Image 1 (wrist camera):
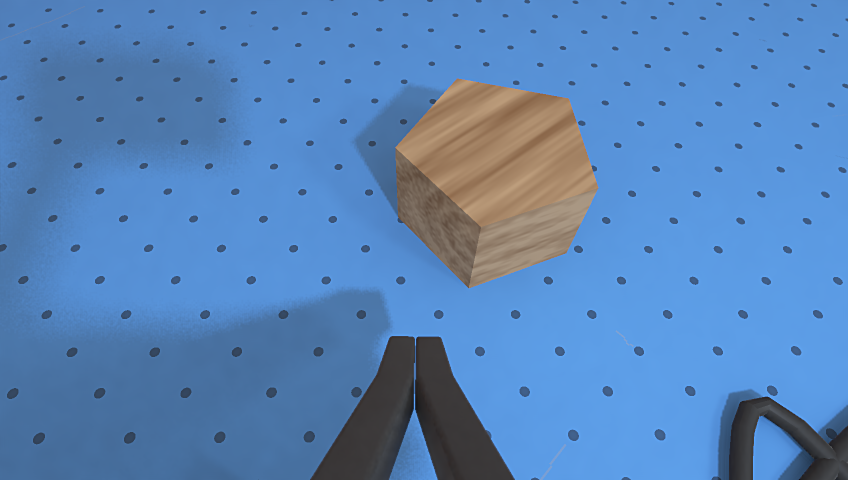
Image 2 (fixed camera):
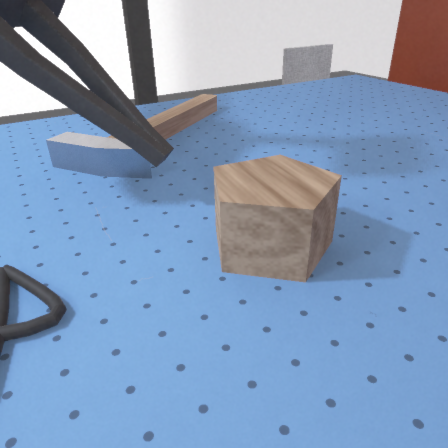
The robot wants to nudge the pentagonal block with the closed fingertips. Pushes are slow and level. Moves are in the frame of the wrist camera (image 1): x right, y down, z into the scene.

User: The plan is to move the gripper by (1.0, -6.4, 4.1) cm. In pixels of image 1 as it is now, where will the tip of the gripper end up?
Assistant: (446, 147)

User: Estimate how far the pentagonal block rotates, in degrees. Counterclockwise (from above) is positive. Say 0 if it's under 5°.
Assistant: -26

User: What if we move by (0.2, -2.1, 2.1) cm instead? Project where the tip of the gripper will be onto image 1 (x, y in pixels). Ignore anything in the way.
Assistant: (423, 272)

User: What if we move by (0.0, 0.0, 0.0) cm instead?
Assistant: (415, 356)

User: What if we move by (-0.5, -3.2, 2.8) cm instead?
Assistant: (400, 236)
